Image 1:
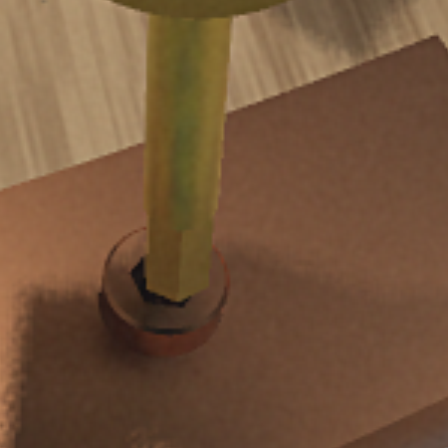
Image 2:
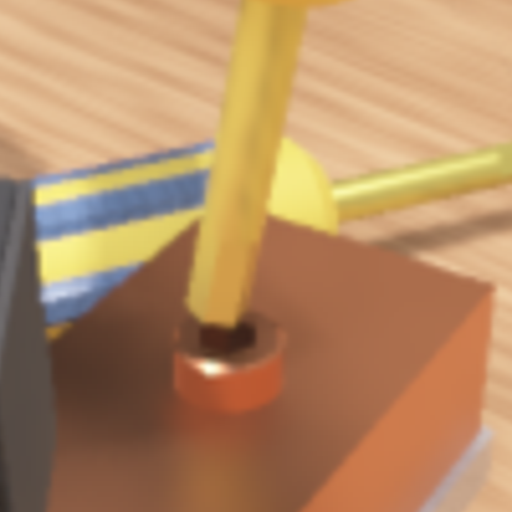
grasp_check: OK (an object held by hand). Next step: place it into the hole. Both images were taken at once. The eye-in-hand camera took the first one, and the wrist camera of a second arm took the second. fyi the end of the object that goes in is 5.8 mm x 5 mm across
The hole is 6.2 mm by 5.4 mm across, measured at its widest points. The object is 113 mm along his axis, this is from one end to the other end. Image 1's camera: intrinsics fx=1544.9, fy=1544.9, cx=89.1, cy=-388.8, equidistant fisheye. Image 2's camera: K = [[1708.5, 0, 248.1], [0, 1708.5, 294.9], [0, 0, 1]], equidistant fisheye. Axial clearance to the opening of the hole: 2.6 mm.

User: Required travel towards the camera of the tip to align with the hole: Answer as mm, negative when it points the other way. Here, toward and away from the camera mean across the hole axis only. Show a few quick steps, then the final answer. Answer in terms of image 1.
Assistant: Image 1: tip at (176, 276), hole at (166, 276)
Image 2: tip at (216, 309), hole at (228, 336)
Let g be the gap along the axis, d the offset away from image 1's camera, and s the offset to the right in image 1
s ≈ 0.7 mm
In image 1 it looks 0.2 mm out along the axis: 0.46 g + 0.89 d - 0.01 s = 0.2
In image 2 it looks 2.6 mm out along the axis: 0.82 g - 0.53 d - 0.22 s = 2.6
Solving: g = 2.6 mm, d = -1.1 mm
So: -1.1

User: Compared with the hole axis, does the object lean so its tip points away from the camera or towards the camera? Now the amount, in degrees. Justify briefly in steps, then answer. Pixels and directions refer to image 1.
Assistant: Tip at (176, 276)
20 mm back along its center line: (184, 116)
If it were straight, that would be at (205, 152)
The difference has a component of 32.8 px away from the camera
At about 11.63 px/mm, that's 32.8 / 11.63 = 2.8 mm
Its top leans asin(2.8 / 20) = 8° that way, so its tip points towards the camera
So: 8° towards

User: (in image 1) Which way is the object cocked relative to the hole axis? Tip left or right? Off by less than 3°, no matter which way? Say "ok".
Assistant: right

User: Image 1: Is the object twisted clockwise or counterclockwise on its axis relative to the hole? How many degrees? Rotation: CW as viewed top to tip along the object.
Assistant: 24° clockwise
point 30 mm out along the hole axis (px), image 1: (210, 80)
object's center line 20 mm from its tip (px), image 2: (249, 134)
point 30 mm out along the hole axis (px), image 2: (229, 48)
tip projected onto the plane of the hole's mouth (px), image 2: (216, 331)
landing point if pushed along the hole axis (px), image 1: (172, 290)

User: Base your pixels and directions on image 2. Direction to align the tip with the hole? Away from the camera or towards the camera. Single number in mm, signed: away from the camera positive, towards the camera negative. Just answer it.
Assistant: -0.7

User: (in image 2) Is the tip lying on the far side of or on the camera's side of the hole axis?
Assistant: far side

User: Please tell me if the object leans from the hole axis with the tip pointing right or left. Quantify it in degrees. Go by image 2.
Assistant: 8° left

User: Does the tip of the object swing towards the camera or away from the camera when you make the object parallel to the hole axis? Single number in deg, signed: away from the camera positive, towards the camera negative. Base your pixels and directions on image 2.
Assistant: -5
